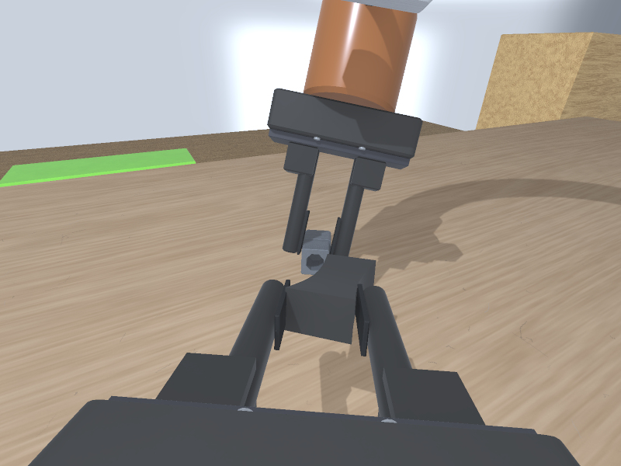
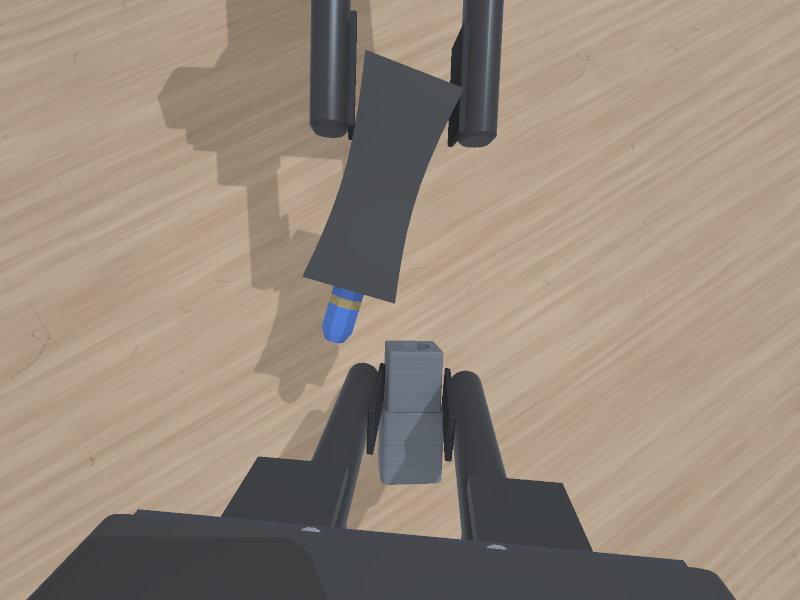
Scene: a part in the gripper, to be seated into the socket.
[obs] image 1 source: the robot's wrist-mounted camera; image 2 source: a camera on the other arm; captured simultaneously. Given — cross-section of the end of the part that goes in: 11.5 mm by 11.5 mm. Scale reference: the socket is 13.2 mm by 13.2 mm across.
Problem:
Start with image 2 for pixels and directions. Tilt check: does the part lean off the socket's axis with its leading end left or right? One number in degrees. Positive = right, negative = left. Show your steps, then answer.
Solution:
Leading end at [333, 339]
50 mm back along its center line: [372, 211]
If it were straight, that would be at [336, 205]
The difference has a component of 36.6 px right
At about 2.77 px/mm, that's 36.6 / 2.77 = 13.2 mm
Its tail end leans asin(13.2 / 50) = 15° that way, so its leading end points left
Answer: -15
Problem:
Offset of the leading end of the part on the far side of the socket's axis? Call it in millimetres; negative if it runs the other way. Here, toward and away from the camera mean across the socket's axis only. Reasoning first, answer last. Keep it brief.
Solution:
Image 2: leading end at [333, 339], socket at [412, 345]
Image 1: leading end at [355, 264], socket at [314, 262]
Let g be the gap along the axis, d the offset away from image 2's camera, and s the offset to the right in image 2
s ≈ -30.5 mm
In image 2 it looks 1.2 mm out along the axis: 0.98 g + 0.21 d + 0.02 s = 1.2
In image 1 it looks -2.8 mm out along the axis: 0.36 g + 0.93 d + 0.03 s = -2.8
Solving: g = 2.5 mm, d = -3.0 mm
Answer: -3.0
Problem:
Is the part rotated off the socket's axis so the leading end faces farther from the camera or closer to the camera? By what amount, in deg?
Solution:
5° farther
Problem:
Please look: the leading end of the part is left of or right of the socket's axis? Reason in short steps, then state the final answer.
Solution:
Leading end at [333, 339], socket at [412, 345]
Gap along the axis ≈ 2.5 mm
Pushed straight in, it lands at [333, 345]
Its miss has a component of 79.0 px left
Scale that way ≈ 2.59 px/mm
Offset = 79.0 / 2.59 = 30.5 mm
Answer: left
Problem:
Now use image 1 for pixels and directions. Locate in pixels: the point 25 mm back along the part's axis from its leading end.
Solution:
[349, 273]
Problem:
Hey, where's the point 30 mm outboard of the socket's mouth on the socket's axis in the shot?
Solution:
[312, 278]
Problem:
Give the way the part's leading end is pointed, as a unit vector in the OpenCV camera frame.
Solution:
[0.31, -0.15, 0.94]
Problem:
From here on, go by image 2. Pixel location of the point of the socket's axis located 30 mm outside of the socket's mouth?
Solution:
[415, 269]
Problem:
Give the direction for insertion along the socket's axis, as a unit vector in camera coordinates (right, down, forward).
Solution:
[-0.04, 0.99, 0.10]
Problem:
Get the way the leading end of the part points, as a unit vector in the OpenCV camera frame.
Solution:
[-0.30, 0.94, 0.16]
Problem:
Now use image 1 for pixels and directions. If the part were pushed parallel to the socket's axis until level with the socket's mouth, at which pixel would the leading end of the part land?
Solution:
[355, 263]
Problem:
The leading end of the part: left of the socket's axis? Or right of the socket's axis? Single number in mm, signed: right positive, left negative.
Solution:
+30.6
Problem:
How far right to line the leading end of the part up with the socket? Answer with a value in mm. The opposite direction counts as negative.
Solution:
-30.6
